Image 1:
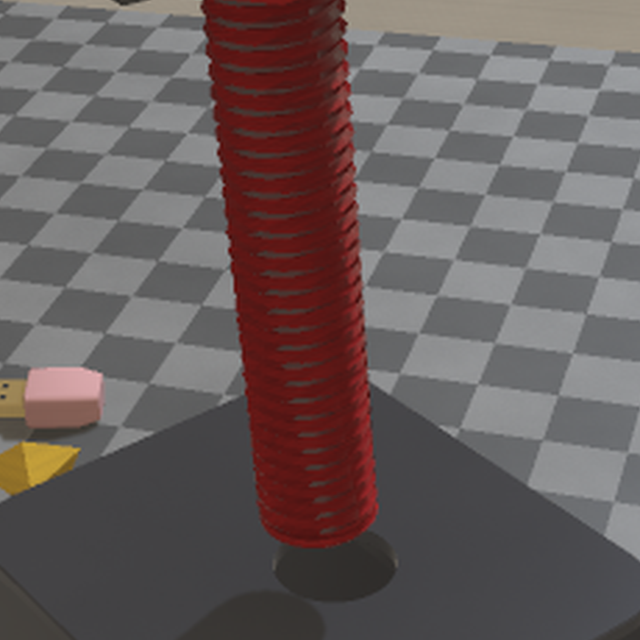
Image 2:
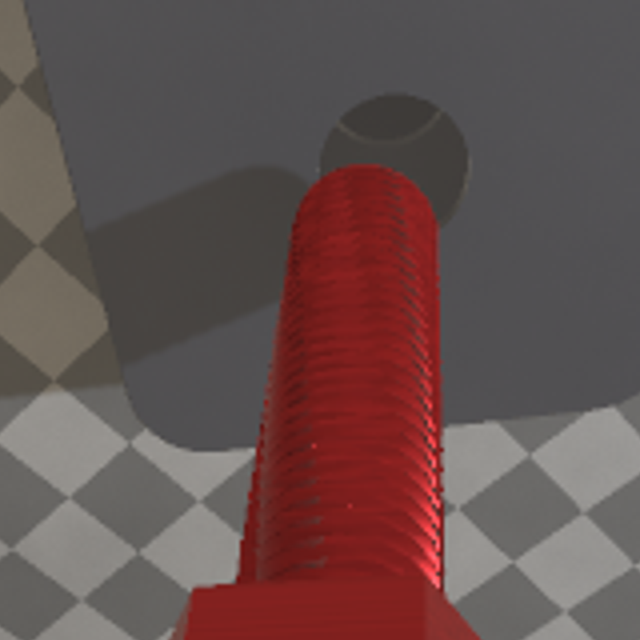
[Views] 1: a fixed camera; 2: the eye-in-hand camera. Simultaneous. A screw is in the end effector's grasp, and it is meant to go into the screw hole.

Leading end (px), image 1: (318, 513)
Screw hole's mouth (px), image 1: (334, 562)
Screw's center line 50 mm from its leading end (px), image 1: (294, 249)
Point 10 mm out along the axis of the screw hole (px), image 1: (333, 515)
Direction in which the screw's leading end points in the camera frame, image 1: [0.10, 0.81, 0.58]
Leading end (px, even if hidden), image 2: (364, 234)
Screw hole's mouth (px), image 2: (394, 173)
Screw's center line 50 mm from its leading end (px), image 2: (351, 434)
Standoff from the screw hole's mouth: 13.9 mm
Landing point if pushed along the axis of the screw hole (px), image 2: (362, 191)
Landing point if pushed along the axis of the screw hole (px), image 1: (320, 579)
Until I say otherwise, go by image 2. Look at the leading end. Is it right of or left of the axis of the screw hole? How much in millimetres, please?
Left, 4.6 mm
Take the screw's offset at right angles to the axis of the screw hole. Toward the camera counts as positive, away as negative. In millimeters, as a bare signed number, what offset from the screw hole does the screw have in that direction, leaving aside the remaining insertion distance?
-2.1
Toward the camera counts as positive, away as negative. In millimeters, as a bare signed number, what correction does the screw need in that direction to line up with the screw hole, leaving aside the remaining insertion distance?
2.1
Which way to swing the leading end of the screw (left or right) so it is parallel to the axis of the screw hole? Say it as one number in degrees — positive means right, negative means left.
-2.9
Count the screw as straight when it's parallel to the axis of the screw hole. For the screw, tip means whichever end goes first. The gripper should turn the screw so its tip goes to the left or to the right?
So the tip goes to the left.
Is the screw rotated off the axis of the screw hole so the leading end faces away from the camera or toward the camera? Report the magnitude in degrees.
Away, 0.4°
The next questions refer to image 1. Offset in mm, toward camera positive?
4.4 mm
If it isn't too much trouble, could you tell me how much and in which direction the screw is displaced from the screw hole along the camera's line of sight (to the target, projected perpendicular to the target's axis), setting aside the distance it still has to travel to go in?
4.4 mm toward the camera
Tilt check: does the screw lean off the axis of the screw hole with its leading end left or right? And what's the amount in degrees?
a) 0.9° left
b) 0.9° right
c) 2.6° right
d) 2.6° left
c
